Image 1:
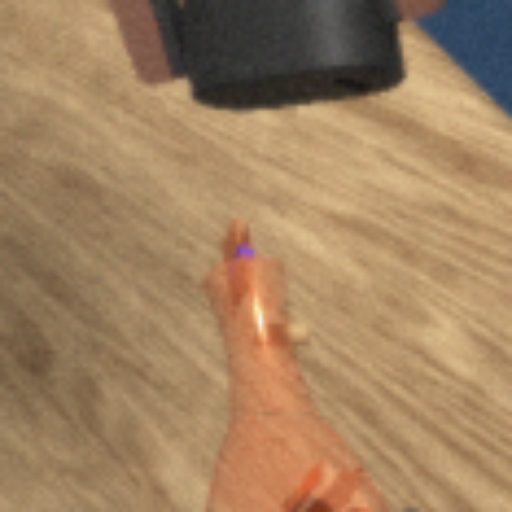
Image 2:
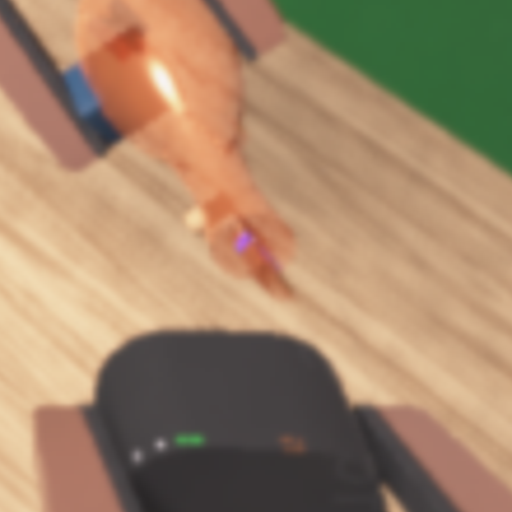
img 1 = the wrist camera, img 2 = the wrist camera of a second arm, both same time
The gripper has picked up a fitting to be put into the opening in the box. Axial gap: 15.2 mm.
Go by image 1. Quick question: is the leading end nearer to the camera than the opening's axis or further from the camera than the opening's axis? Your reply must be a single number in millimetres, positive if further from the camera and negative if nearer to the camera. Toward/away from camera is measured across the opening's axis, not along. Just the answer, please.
+4.0
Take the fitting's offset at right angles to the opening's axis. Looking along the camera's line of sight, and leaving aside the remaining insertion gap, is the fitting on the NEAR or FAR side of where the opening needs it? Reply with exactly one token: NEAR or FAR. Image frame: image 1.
FAR
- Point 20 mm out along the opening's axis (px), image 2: [119, 269]
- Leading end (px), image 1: [234, 231]
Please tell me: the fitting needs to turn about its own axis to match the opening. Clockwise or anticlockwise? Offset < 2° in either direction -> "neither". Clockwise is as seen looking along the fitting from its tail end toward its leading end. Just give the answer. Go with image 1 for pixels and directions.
Anticlockwise
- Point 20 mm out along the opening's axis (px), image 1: [381, 265]
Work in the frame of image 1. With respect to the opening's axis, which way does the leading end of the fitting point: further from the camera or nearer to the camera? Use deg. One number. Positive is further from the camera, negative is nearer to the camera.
+16
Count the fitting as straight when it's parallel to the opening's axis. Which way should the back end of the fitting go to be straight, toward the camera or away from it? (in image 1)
Away from the camera, by 16°.
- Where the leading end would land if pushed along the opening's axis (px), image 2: [308, 386]
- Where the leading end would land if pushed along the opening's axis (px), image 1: [219, 101]
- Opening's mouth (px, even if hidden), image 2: [146, 398]
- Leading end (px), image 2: [272, 286]
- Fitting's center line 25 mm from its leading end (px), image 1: [282, 458]
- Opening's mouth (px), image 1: [354, 84]
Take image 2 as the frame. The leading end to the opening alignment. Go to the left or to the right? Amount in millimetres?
Left, 15.9 mm
